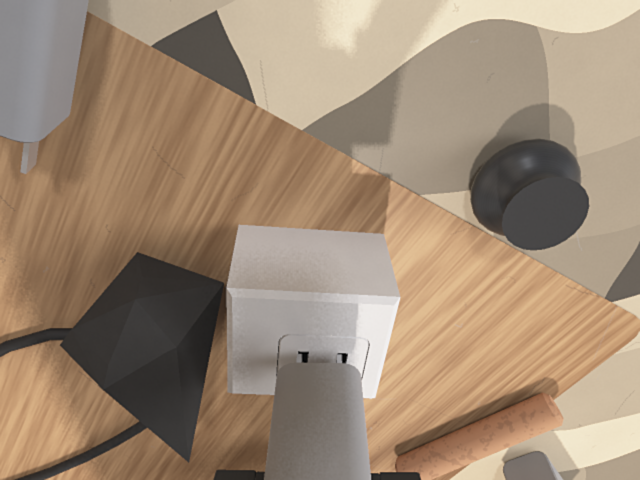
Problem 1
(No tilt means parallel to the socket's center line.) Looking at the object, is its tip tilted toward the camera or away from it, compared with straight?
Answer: away
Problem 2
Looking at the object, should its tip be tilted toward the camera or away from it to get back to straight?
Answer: toward
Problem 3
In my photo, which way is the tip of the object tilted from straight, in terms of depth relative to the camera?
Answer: Away from the camera
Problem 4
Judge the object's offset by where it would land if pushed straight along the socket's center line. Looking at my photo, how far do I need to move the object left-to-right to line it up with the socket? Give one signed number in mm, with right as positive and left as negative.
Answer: +0.9 mm
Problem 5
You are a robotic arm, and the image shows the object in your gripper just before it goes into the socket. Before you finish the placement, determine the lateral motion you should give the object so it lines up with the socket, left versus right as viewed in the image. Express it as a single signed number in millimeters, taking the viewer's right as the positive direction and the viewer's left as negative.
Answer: +0.9 mm
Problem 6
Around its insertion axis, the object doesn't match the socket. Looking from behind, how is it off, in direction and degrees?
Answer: Counter-clockwise by 5°
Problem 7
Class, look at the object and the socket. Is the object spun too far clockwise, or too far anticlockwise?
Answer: anticlockwise
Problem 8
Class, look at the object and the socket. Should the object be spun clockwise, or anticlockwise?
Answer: clockwise
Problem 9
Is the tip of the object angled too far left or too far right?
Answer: Too far right
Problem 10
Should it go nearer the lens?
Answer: No
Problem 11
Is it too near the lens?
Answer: Yes
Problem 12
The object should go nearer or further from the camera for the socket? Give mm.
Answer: Further, 0.9 mm.
